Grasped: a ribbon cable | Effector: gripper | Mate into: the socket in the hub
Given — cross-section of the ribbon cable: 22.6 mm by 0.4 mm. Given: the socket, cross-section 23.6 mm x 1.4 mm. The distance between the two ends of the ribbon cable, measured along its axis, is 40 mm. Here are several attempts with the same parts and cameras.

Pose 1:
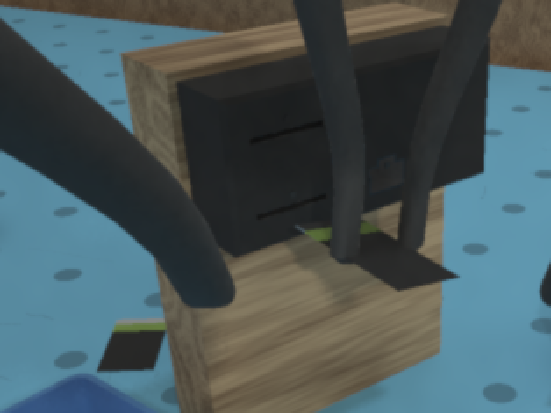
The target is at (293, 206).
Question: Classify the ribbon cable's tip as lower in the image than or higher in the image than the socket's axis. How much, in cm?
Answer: 0.10 cm higher
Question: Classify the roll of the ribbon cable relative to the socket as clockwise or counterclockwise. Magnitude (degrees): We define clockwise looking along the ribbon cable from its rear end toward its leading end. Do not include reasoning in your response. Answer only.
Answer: 12° clockwise
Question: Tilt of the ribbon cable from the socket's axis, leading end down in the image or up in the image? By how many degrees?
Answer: 2° up
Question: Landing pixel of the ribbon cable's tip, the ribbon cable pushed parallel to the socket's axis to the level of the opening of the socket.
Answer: (298, 205)
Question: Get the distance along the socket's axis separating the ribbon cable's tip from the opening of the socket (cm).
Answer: 1.39

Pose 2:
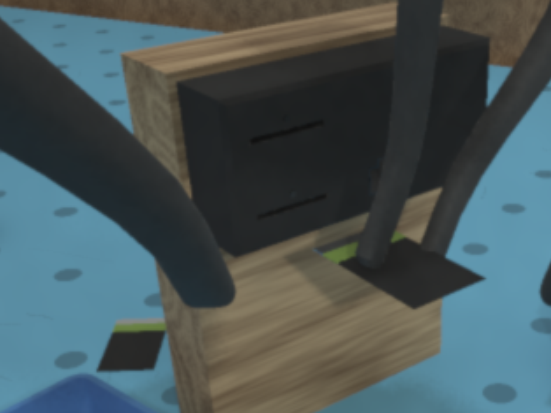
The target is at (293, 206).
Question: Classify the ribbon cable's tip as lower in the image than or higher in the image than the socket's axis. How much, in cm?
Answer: 0.01 cm higher
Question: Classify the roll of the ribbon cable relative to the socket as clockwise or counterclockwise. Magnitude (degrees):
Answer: 0°
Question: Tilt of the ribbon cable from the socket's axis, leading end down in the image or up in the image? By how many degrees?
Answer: 0°
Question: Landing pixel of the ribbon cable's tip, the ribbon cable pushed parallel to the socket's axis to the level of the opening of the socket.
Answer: (292, 206)
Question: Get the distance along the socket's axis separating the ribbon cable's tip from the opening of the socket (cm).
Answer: 2.62

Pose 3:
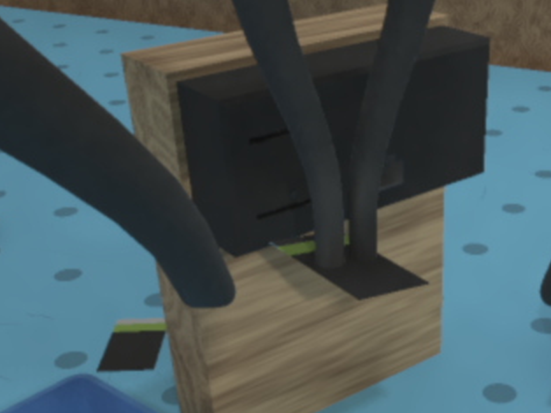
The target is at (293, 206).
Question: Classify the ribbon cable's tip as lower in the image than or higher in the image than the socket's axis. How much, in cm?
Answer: 0.56 cm lower
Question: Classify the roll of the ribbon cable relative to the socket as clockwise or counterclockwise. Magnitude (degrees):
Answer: 8° clockwise
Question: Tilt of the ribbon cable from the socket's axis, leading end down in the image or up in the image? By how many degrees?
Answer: 1° up
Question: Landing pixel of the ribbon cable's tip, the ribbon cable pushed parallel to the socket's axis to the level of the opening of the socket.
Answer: (283, 224)
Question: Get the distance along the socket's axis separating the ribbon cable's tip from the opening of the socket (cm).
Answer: 1.04

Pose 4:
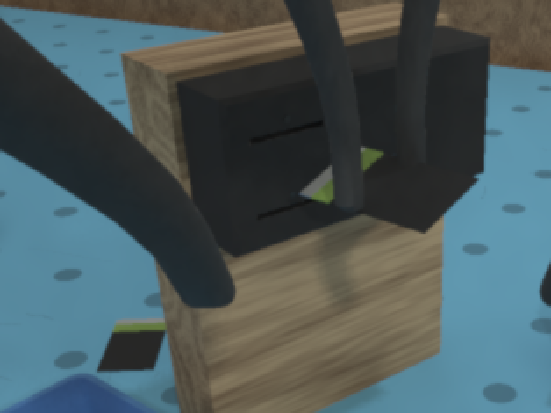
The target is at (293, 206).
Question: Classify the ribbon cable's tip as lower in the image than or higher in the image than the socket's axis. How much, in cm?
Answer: 1.31 cm higher
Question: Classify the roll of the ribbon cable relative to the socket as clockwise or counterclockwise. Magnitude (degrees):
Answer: 16° counterclockwise
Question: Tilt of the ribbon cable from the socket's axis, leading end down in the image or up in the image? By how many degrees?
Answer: 7° down
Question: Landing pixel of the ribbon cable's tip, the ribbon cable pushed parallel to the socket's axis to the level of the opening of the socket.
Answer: (288, 150)
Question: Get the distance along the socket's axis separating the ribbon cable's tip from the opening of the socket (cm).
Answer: 1.81

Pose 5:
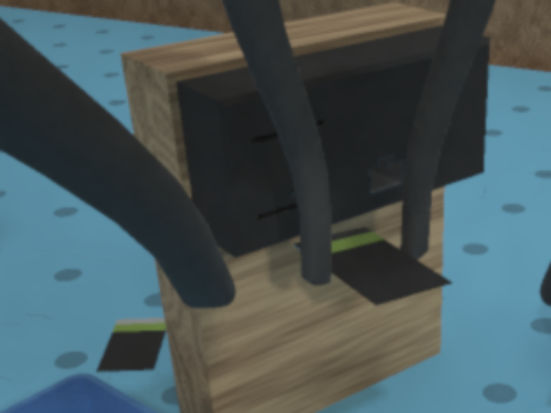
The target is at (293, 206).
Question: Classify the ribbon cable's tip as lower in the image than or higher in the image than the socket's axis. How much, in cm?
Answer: 0.21 cm lower
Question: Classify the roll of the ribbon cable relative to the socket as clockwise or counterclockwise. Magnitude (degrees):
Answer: 3° clockwise
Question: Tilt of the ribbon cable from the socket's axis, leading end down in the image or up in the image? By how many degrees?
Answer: 3° up
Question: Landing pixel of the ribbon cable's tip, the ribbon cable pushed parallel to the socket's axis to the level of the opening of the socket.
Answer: (293, 215)
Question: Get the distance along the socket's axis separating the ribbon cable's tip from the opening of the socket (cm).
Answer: 1.74

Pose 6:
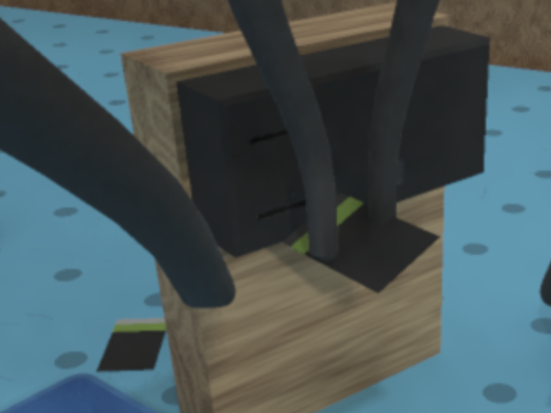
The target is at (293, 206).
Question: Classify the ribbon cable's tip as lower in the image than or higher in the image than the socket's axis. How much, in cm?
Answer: 0.02 cm lower
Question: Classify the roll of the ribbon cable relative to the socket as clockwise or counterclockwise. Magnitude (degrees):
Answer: 21° counterclockwise
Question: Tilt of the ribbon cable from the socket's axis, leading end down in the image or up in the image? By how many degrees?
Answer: 2° down
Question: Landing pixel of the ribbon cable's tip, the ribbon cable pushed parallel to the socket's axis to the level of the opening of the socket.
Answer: (293, 207)
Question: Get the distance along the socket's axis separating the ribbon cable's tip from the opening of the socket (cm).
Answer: 0.89

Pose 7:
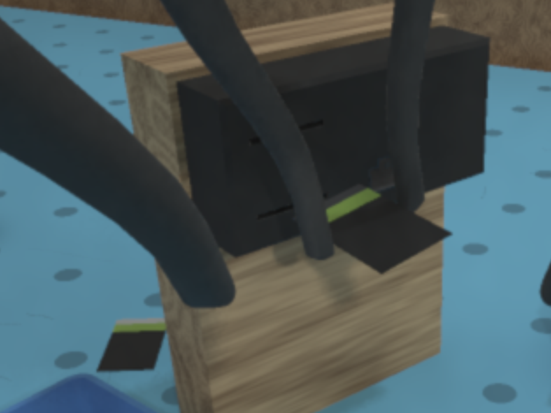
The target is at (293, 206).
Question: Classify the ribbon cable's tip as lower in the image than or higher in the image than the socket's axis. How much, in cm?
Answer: 0.57 cm higher
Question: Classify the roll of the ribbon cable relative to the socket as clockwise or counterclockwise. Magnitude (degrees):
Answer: 10° counterclockwise
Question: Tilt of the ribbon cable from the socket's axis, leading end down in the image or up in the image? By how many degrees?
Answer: 2° up
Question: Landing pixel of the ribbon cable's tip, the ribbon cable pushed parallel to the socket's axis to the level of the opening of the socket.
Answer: (302, 188)
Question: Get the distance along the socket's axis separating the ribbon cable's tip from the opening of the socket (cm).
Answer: 1.15

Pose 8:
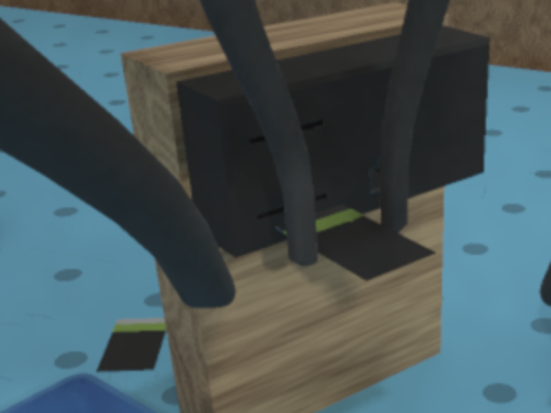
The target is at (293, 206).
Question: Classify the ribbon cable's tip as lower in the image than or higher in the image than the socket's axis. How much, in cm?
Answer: 0.00 cm
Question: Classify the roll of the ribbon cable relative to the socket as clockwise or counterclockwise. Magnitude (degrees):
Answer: 0°
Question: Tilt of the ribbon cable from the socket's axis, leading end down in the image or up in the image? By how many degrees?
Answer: 0°
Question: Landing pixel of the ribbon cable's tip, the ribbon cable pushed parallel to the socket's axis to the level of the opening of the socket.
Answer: (293, 206)
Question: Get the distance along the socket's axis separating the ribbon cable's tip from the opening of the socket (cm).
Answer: 0.81
